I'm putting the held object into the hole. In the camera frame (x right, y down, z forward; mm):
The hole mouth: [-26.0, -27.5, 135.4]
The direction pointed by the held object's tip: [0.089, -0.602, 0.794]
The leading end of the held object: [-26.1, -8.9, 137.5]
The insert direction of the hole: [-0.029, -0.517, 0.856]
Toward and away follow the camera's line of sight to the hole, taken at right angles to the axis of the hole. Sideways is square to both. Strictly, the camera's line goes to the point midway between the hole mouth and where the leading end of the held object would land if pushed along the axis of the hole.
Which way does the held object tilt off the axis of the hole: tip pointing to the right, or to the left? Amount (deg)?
Right, 4°
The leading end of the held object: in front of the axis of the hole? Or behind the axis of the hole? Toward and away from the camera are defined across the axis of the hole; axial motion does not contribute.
Behind
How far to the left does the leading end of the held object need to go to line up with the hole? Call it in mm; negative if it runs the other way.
6
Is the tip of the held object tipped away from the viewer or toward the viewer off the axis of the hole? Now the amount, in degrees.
Toward, 8°
